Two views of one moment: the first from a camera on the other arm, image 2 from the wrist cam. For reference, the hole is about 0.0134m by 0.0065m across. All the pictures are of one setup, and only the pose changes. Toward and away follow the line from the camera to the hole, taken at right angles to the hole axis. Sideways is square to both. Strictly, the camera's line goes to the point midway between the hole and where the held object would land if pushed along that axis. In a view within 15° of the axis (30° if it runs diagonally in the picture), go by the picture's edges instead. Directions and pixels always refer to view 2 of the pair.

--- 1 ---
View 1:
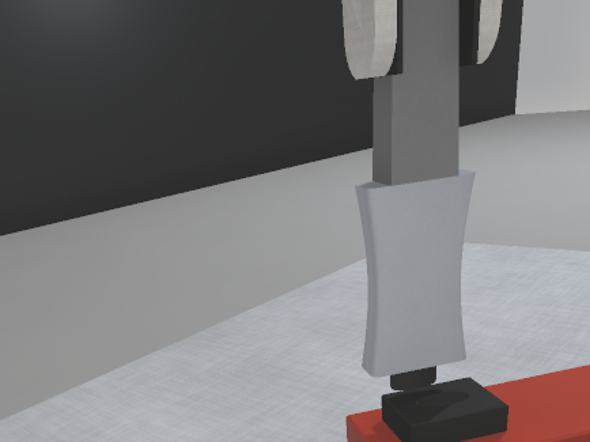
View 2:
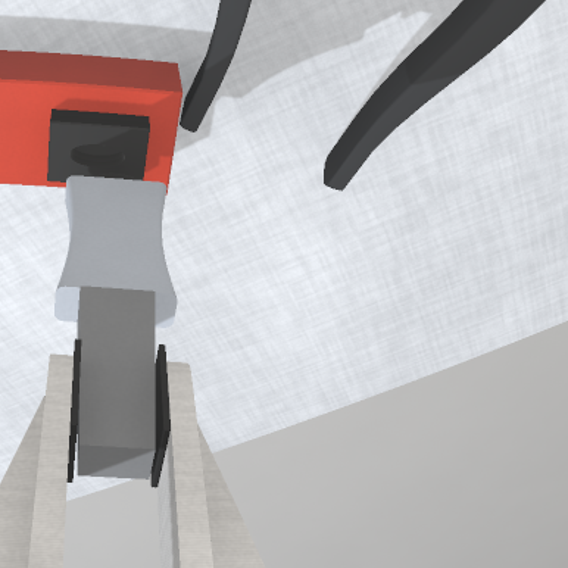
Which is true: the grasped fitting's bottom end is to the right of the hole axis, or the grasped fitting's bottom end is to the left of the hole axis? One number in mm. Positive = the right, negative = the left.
4.6
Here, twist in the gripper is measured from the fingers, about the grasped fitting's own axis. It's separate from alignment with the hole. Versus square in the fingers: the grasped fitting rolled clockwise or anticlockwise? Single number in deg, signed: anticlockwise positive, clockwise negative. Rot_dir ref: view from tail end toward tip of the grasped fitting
0
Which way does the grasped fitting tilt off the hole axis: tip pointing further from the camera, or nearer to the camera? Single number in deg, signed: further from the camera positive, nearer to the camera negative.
0
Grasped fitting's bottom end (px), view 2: (115, 181)
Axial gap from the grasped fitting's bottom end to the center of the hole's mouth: 2.5 mm

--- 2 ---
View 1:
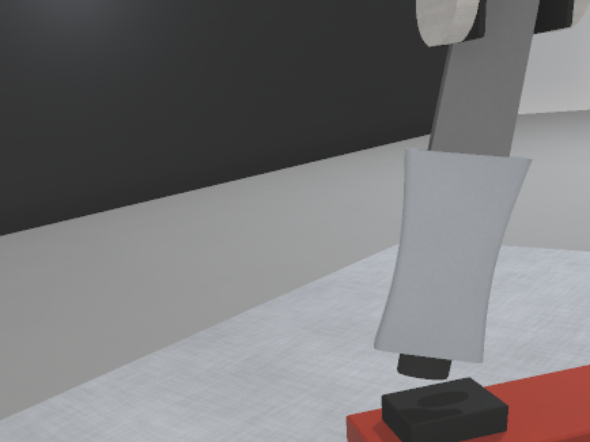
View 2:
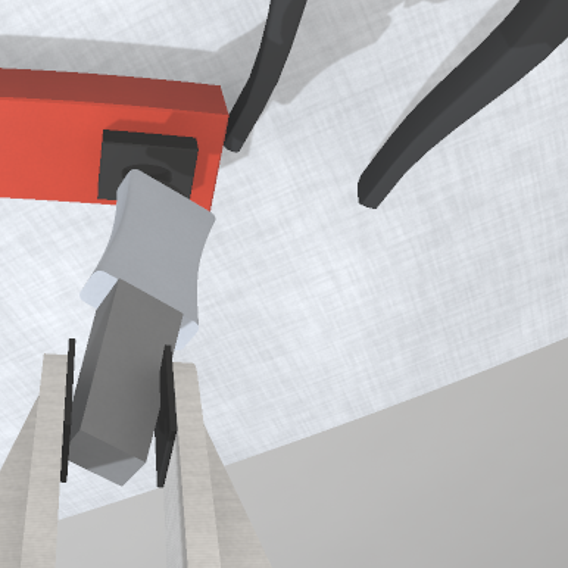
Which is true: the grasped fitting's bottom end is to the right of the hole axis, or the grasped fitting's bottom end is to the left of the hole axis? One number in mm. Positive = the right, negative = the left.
5.2
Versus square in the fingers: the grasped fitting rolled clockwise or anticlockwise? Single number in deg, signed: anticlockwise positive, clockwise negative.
-23
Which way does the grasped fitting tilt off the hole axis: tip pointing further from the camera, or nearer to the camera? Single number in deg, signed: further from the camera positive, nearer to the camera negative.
3
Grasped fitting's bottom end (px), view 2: (169, 192)
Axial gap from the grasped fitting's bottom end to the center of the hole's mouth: 7.4 mm

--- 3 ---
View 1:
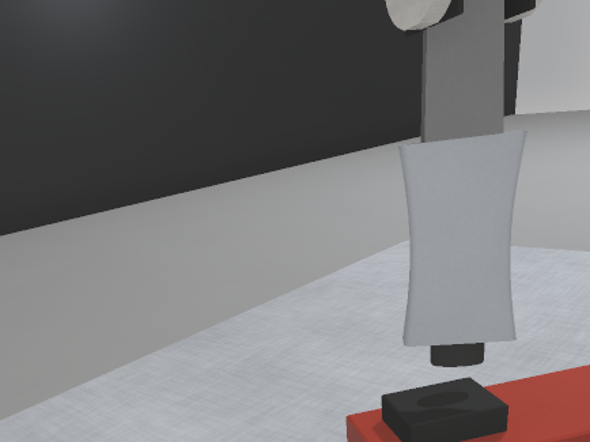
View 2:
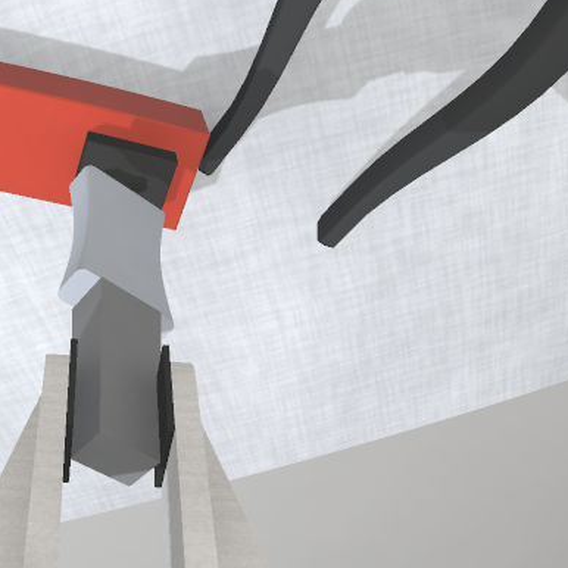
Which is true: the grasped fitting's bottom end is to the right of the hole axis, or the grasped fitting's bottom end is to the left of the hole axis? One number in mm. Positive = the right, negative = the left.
-1.8
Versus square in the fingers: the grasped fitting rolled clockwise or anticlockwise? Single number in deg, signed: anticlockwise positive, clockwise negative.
-32
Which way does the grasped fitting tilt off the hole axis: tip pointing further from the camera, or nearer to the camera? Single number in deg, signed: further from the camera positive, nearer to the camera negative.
-4
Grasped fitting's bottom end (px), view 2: (118, 189)
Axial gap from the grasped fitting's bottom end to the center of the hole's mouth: 9.4 mm

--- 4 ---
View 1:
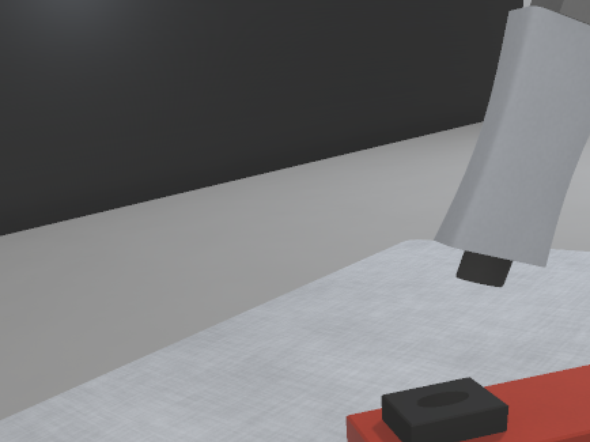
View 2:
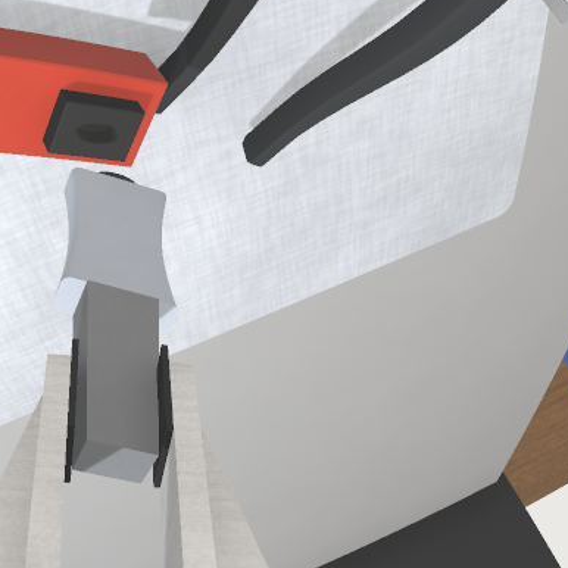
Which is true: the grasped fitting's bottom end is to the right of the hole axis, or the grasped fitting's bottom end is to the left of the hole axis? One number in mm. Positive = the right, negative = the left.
-1.9
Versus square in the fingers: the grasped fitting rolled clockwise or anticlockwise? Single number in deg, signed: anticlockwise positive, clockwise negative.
-14
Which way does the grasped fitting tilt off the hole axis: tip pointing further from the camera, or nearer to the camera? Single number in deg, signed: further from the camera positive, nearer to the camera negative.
14
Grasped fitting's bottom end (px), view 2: (115, 181)
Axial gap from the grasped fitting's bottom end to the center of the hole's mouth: 28.4 mm

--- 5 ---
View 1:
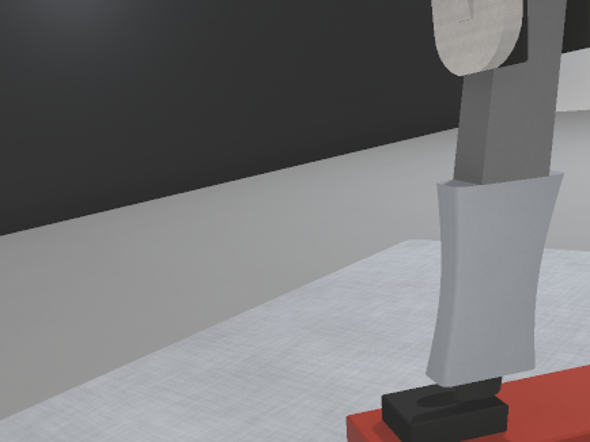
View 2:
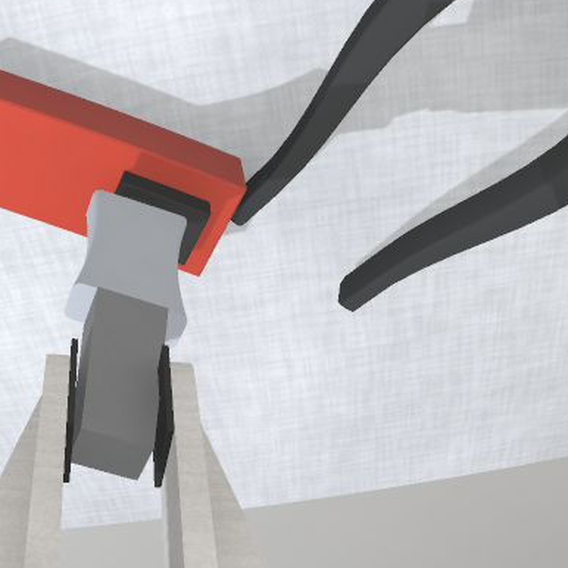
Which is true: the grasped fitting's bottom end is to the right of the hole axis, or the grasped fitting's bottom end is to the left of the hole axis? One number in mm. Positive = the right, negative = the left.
-4.5
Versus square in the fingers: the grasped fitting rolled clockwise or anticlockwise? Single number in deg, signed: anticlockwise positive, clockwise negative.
-13
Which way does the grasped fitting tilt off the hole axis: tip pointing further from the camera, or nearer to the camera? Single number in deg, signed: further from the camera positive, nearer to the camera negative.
2
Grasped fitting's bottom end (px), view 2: (137, 207)
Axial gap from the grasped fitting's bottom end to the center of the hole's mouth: 1.9 mm

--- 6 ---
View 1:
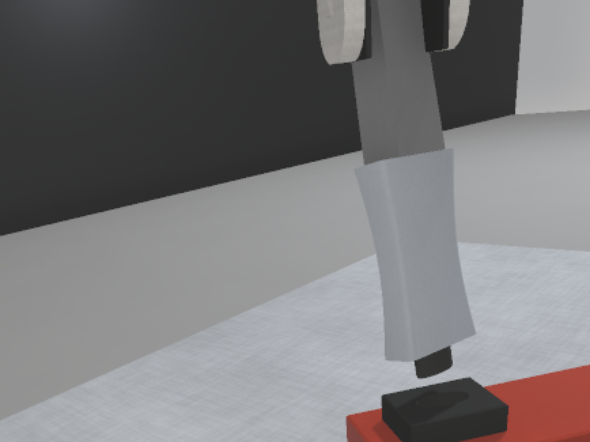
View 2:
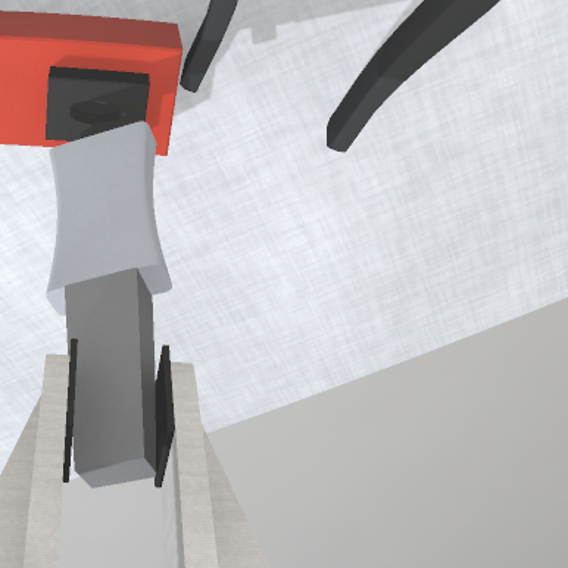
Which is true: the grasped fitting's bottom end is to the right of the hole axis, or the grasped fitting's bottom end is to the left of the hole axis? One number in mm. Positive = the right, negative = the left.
1.5
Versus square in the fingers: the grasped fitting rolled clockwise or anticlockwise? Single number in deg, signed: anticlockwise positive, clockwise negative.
25
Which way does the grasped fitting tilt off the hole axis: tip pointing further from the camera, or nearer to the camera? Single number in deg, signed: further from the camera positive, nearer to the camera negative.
-13
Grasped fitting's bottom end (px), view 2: (101, 131)
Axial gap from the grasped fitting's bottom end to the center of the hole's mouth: 7.1 mm
